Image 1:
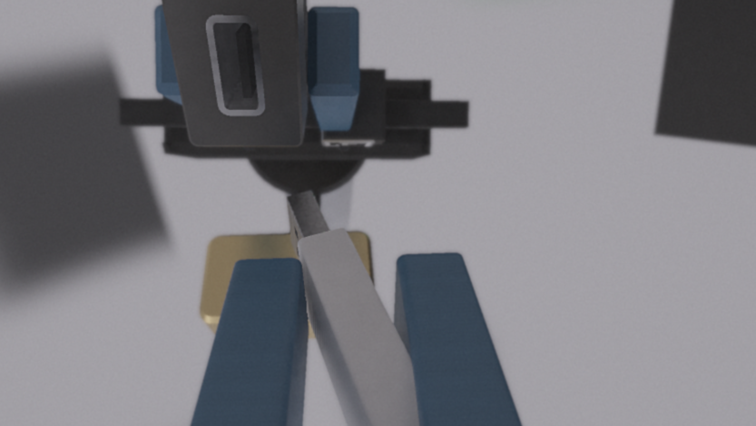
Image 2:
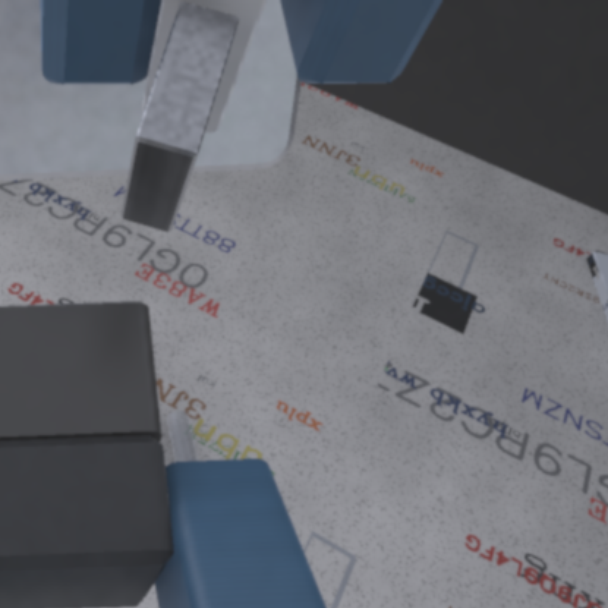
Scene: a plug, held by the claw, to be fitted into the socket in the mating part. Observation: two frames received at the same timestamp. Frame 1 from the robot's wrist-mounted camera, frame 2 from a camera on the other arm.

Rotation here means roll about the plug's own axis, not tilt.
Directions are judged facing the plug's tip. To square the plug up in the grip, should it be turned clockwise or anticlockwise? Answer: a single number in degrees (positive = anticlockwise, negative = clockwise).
-2
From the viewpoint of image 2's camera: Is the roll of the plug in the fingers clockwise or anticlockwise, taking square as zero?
Anticlockwise
